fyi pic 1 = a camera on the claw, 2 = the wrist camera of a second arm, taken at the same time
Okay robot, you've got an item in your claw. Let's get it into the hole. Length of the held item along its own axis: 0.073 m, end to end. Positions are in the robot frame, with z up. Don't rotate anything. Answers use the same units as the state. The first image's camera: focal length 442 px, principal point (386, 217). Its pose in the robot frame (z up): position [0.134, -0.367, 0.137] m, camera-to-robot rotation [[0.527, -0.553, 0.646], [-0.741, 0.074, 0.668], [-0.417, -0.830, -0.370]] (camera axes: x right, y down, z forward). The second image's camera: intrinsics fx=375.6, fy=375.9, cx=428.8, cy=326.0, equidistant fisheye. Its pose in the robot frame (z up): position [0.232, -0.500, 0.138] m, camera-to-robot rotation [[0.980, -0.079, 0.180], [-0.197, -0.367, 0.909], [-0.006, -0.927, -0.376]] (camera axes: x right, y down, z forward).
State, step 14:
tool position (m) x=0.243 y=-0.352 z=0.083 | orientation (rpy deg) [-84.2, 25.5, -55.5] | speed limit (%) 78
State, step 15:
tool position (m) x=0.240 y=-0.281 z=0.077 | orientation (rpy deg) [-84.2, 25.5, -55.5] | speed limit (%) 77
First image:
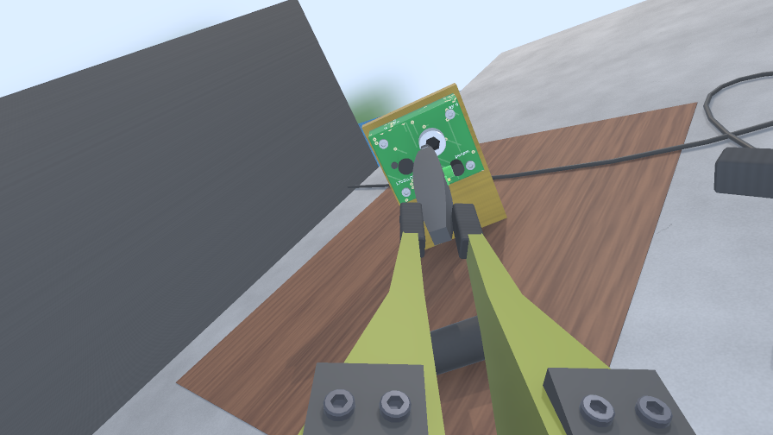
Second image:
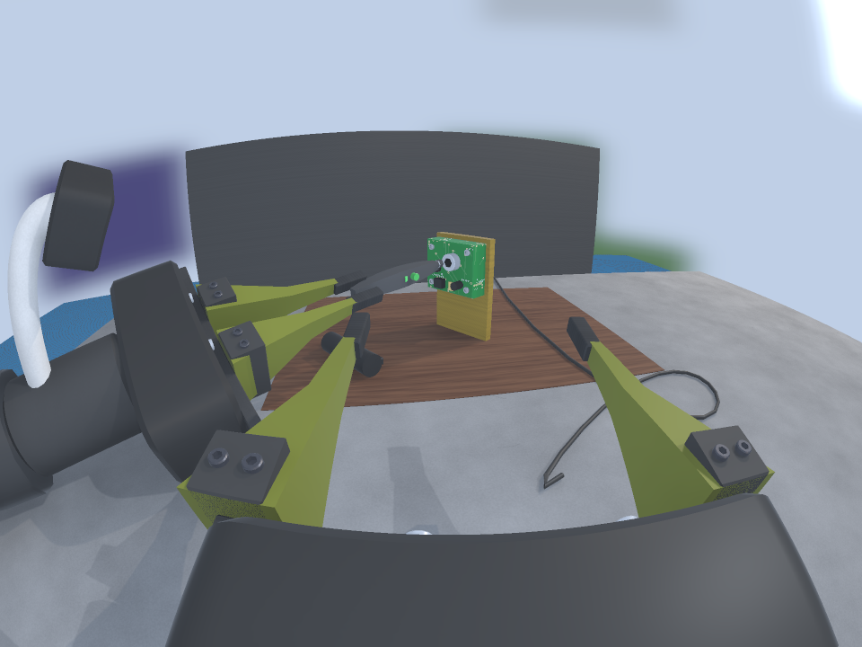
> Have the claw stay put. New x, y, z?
x=0.240 y=-0.281 z=0.077

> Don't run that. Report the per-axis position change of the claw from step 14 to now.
x=-0.003 y=0.071 z=-0.006
